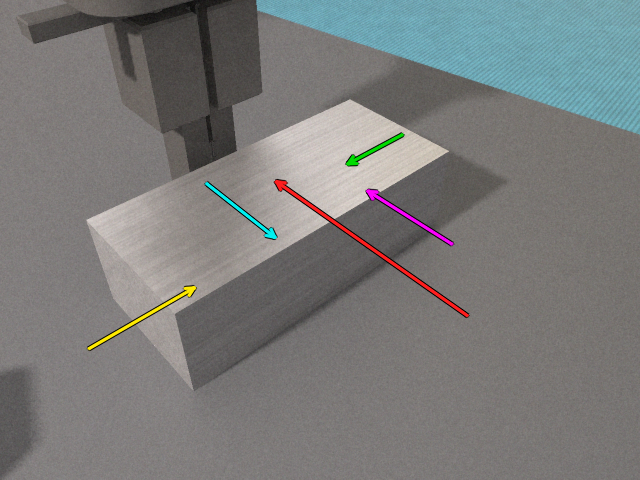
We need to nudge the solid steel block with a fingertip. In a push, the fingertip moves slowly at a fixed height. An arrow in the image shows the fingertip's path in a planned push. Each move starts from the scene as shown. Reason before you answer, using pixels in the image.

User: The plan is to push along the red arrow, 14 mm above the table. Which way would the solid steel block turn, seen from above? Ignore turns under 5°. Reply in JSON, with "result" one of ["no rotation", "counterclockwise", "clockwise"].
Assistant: Center of mass: (283, 223)
Path: (467, 315) to (276, 181)
Looking along the push, its line passes 18 mm right of the center of mass.
Pushing on the right turns it counterclockwise.
Answer: {"result": "counterclockwise"}

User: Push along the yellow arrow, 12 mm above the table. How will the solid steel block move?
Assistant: Center of mass: (283, 223)
Path: (89, 348) to (194, 287)
The line of the push goes through the center of mass.
That leaves almost no lever to turn it.
Answer: It slides along with almost no turn.

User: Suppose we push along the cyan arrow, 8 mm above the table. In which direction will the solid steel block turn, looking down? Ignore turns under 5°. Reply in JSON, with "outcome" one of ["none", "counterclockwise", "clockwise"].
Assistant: Center of mass: (283, 223)
Path: (206, 183) to (274, 237)
The line of the push goes through the center of mass.
That leaves almost no lever to turn it.
Answer: {"outcome": "none"}
